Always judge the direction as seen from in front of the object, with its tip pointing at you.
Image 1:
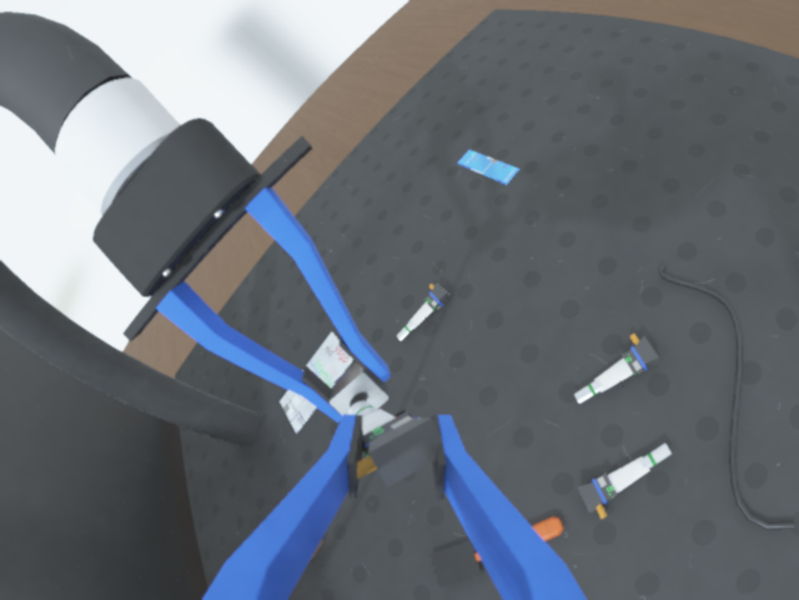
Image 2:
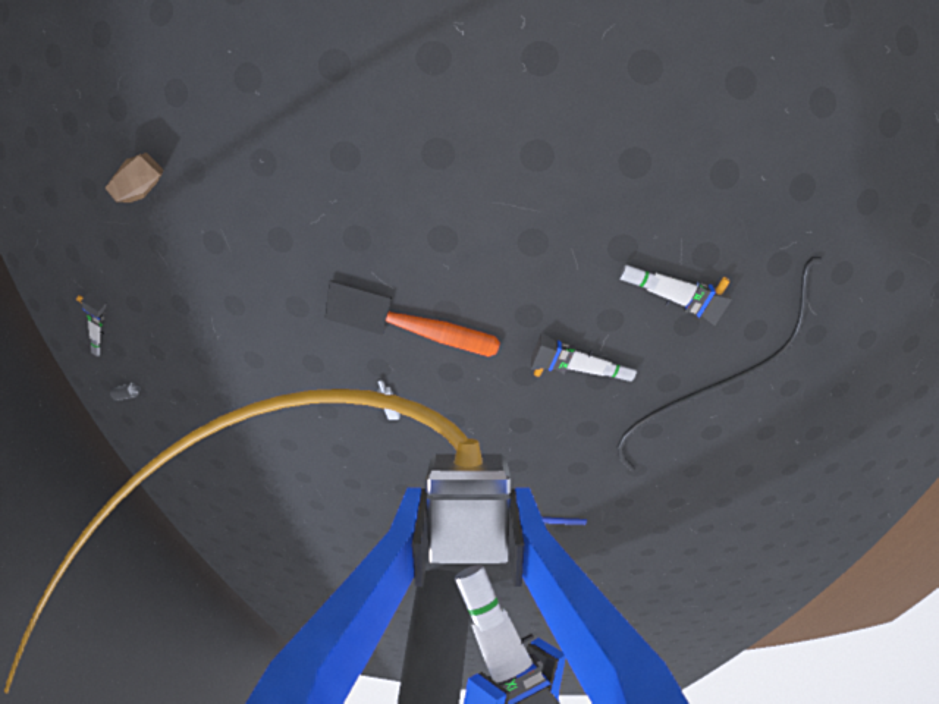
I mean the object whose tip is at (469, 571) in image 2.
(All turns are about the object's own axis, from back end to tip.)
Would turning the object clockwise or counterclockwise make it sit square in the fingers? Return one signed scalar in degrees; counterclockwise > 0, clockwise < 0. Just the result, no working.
25.7
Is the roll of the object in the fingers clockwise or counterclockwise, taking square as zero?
clockwise
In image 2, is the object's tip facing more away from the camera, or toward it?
toward
